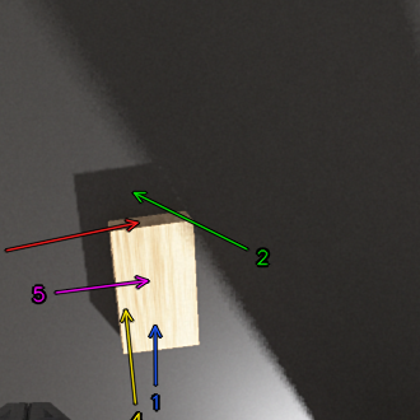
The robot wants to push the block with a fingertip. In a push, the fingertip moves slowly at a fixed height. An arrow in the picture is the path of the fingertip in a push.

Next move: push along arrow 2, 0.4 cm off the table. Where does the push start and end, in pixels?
From (247, 249) to (134, 192)

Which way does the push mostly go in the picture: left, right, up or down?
left

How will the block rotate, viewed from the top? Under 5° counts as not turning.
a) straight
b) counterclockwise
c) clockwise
b
